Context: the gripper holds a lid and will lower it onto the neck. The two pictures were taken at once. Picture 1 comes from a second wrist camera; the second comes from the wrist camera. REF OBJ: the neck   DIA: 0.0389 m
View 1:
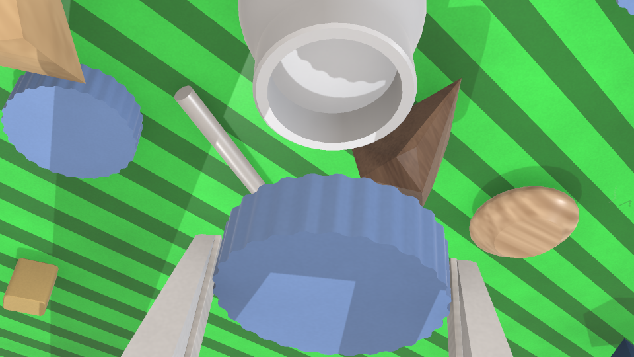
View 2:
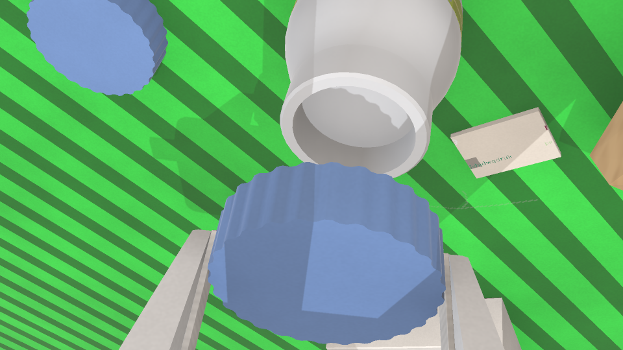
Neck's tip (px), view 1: (334, 95)
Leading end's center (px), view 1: (335, 247)
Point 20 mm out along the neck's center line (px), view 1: (336, 156)
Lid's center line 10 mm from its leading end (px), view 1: (330, 290)
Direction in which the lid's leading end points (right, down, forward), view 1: [0.10, -0.75, 0.66]
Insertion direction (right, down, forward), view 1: [0.00, -0.75, 0.66]
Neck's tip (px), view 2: (353, 134)
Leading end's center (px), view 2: (329, 236)
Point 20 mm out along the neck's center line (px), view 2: (340, 193)
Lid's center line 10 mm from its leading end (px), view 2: (325, 278)
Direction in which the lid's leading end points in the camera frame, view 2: [0.10, -0.75, 0.66]
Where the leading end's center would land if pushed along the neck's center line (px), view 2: (356, 112)
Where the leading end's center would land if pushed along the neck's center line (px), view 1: (331, 119)
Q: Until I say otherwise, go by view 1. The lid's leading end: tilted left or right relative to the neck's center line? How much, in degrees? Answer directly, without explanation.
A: Right, 6 degrees
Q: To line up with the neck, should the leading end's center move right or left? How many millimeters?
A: Right, 0.9 mm
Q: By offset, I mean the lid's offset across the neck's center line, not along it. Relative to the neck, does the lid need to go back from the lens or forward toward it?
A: Forward toward the lens, 7.8 mm.
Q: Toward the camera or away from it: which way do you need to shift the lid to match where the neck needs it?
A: Toward
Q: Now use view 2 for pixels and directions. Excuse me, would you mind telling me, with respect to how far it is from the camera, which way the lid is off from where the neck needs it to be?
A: Too near the camera
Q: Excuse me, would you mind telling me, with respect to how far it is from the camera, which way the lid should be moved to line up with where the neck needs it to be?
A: Farther from the camera
